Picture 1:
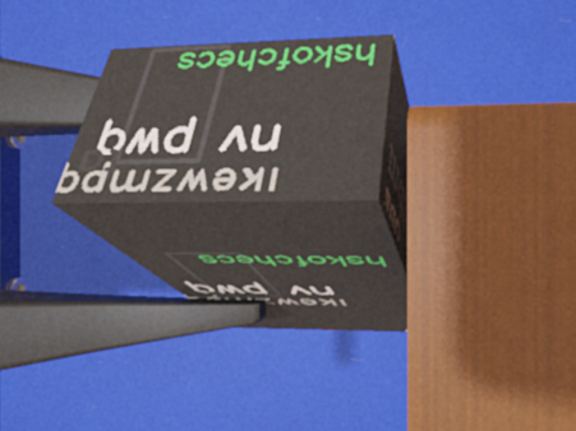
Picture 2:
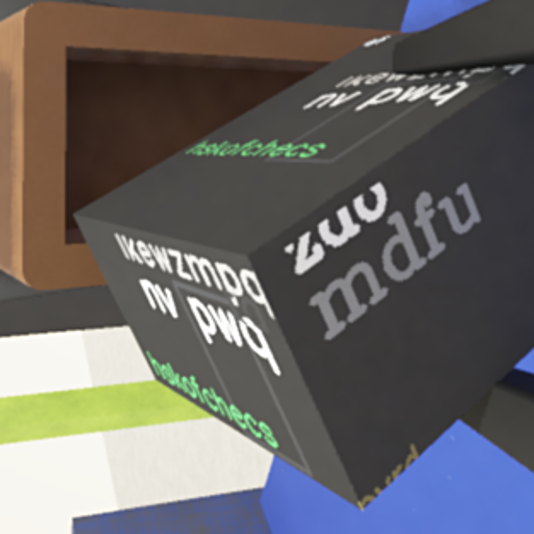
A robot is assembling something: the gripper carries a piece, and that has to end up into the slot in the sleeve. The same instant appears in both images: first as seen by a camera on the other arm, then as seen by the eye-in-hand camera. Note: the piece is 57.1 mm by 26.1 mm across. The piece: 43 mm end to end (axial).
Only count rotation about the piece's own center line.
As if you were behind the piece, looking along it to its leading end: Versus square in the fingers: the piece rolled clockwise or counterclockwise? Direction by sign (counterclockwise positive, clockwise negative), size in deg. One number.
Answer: +27

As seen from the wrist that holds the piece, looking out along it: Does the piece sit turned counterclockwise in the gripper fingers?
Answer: Yes
